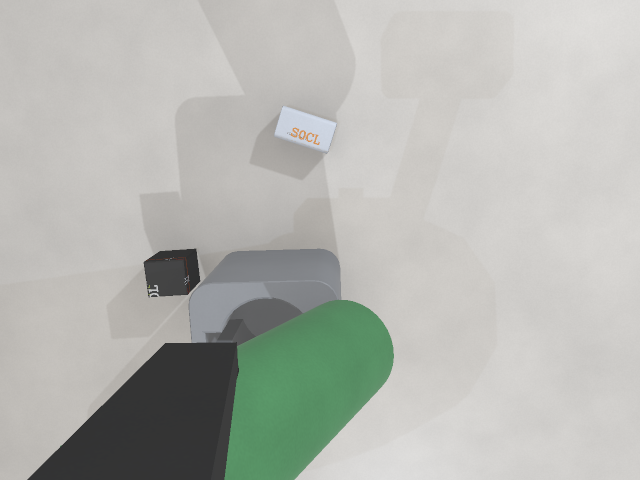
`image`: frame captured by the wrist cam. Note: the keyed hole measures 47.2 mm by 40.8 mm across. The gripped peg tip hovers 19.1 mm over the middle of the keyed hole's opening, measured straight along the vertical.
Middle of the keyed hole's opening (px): [266, 344]
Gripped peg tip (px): [344, 349]
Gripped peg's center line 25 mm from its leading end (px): [319, 368]
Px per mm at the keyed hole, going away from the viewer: 2.2
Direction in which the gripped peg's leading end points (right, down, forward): [0.41, -0.10, 0.91]
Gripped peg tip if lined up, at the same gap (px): [260, 362]
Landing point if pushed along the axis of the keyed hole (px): [344, 332]
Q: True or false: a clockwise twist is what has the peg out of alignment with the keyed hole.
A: True
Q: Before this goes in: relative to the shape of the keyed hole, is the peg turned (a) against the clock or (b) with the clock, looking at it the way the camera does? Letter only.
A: b
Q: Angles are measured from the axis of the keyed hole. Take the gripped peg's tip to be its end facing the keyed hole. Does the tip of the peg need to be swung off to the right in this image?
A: No.
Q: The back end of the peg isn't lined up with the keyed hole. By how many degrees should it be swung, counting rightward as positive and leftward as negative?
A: +22°
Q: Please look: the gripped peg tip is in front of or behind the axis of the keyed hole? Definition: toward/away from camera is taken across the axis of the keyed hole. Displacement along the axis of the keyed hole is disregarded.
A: In front
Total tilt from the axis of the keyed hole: 22°
